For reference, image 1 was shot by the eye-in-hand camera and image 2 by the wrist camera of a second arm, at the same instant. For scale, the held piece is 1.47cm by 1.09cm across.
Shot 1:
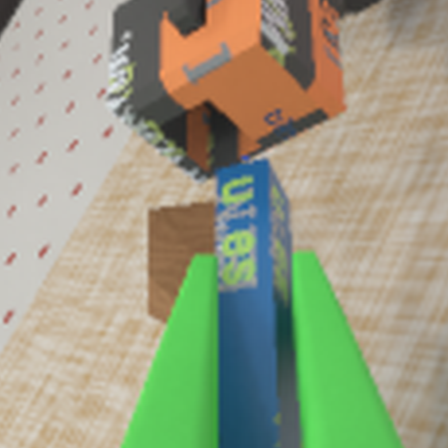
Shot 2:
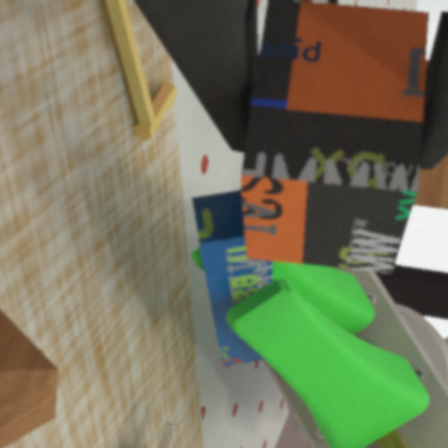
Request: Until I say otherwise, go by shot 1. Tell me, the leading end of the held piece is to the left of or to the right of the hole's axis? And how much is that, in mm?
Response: right, 8.8 mm
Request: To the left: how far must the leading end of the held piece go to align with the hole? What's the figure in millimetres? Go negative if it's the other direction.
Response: 8.8
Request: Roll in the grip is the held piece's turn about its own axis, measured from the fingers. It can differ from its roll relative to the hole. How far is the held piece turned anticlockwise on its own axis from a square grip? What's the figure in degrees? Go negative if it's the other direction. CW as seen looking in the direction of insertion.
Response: 18
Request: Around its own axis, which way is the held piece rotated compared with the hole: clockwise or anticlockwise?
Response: clockwise
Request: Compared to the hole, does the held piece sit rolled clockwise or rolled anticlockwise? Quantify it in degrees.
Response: clockwise, 17 deg
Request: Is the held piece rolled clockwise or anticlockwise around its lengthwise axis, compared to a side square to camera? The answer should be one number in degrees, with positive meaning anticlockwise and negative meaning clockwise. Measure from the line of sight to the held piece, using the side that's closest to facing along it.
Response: 18
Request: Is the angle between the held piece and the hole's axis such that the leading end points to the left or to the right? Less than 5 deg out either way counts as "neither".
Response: neither
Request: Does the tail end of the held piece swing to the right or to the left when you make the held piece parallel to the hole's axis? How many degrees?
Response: 0 deg
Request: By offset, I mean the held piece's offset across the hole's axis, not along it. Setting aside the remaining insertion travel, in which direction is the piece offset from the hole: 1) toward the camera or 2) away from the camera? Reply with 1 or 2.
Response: 2
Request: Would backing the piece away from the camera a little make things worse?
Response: Yes
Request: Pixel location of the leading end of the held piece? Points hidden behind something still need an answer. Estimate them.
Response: [253, 185]
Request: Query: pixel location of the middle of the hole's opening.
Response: [208, 137]
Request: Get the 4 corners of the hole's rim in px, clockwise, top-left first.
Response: [155, 127], [208, 98], [260, 147], [209, 173]
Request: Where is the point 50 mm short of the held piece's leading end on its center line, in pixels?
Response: [260, 399]
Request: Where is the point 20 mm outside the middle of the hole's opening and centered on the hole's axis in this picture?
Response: [208, 218]
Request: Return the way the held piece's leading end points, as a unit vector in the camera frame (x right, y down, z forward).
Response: [-0.03, -0.82, 0.57]
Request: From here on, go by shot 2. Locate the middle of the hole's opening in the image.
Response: [314, 216]
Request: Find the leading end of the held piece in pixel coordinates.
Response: [231, 214]
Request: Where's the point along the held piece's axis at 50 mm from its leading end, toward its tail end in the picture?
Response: [241, 314]
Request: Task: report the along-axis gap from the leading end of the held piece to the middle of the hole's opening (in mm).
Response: 0.2 mm
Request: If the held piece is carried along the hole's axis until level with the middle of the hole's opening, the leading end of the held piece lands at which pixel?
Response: [231, 213]
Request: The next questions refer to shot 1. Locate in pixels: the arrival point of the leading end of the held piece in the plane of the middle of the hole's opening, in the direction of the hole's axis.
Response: [253, 184]
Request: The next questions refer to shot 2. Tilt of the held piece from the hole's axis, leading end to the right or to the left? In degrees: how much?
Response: 0 deg
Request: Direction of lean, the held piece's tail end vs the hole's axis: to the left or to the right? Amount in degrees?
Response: 0 deg
